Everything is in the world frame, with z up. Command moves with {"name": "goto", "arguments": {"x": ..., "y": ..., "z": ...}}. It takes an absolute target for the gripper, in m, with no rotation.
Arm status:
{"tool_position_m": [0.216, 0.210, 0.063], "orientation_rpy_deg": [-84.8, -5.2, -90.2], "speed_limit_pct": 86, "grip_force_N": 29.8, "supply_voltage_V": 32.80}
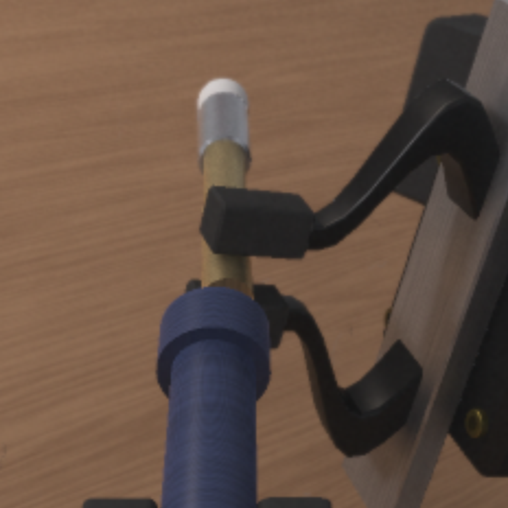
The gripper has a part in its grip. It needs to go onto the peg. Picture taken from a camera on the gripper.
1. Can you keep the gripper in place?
{"name": "goto", "arguments": {"x": 0.216, "y": 0.210, "z": 0.063}}
